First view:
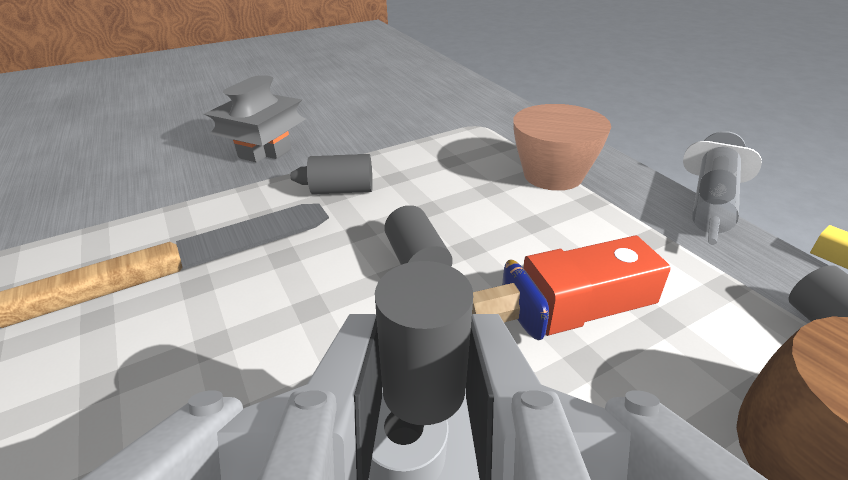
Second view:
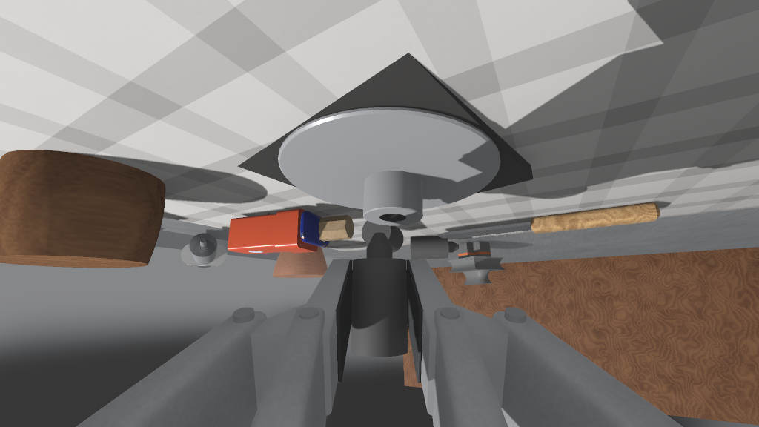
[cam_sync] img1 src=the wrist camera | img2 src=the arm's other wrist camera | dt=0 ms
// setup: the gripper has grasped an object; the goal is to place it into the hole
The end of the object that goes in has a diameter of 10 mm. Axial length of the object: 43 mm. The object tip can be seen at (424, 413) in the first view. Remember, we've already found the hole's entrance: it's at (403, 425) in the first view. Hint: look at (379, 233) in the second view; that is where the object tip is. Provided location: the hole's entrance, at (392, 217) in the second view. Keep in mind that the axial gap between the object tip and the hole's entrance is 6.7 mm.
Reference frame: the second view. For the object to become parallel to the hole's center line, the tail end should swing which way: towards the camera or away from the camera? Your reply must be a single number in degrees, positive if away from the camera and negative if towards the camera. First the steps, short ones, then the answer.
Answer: If it were straight, the object would be seen about 76° from end-on
It's seen about 79° from end-on
Its tail end leans 79 - 76 = 3° away from the camera, so its tip points towards the camera
Answer: -3
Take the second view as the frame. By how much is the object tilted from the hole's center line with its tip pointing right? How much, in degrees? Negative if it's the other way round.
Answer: -1
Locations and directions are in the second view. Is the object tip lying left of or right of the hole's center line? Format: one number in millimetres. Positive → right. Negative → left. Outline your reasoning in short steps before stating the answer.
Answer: Tip at (379, 233), hole at (392, 217)
Gap along the axis ≈ 6.7 mm
Pushed straight in, it lands at (379, 217)
Its miss has a component of 13.0 px left
Scale that way ≈ 2.5 px/mm
Offset = 13.0 / 2.5 = 5.2 mm
Answer: -5.2
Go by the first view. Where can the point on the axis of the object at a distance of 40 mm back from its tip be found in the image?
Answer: (424, 301)
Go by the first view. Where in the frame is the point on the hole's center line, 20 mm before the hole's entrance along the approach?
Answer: (403, 383)
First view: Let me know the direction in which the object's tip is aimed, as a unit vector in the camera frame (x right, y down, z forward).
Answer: [0.00, 0.80, 0.60]
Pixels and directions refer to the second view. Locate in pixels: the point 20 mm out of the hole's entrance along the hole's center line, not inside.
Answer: (392, 268)
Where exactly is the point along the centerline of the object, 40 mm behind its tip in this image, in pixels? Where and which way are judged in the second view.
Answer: (379, 342)
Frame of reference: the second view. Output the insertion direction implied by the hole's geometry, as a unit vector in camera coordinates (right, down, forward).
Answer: [0.03, -0.95, 0.31]
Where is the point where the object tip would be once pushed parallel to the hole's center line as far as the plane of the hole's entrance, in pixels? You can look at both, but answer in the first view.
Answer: (423, 426)
